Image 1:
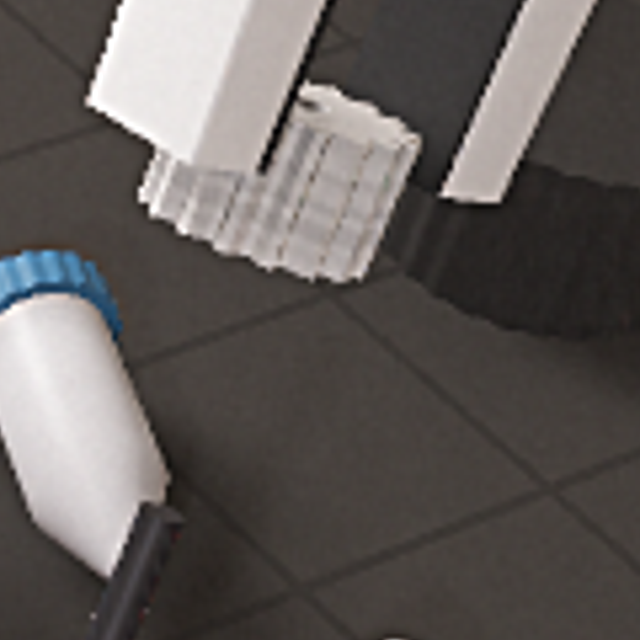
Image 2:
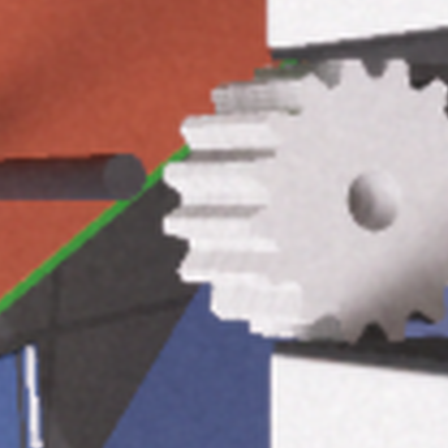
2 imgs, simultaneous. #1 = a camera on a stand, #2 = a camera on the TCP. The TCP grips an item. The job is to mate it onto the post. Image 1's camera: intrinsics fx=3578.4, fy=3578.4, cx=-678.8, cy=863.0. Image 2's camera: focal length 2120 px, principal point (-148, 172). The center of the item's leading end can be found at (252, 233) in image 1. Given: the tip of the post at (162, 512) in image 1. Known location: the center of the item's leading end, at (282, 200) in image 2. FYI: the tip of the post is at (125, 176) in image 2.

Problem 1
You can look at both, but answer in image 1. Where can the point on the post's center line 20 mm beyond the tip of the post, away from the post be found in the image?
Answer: (226, 357)
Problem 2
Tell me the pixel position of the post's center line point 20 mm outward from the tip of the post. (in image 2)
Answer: (214, 174)
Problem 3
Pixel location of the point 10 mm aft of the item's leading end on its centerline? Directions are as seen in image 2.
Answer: (339, 200)
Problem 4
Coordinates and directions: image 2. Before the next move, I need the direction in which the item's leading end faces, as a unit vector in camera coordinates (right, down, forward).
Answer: [-0.35, 0.02, 0.94]
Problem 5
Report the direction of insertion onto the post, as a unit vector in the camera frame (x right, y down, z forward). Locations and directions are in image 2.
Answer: [-0.35, 0.02, 0.94]
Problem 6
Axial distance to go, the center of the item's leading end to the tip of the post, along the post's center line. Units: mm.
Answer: 34.8 mm
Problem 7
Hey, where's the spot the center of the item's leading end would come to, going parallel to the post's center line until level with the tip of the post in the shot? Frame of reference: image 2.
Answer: (117, 201)
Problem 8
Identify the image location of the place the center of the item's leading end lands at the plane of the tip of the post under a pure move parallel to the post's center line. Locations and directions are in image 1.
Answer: (138, 507)
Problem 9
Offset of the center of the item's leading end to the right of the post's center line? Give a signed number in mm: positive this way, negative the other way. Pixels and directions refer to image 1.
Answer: -2.7
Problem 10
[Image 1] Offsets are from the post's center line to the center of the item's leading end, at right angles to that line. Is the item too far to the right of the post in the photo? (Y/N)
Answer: N
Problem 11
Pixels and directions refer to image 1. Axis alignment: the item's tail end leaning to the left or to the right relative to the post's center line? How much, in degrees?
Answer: 0°
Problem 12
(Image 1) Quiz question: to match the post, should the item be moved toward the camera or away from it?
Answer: Away from it
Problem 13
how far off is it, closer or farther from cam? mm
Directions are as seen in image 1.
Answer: closer, 1.4 mm
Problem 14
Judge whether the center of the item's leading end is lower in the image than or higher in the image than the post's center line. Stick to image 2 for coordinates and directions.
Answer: lower
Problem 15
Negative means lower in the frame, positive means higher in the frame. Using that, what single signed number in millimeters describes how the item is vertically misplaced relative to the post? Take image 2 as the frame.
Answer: -2.9 mm
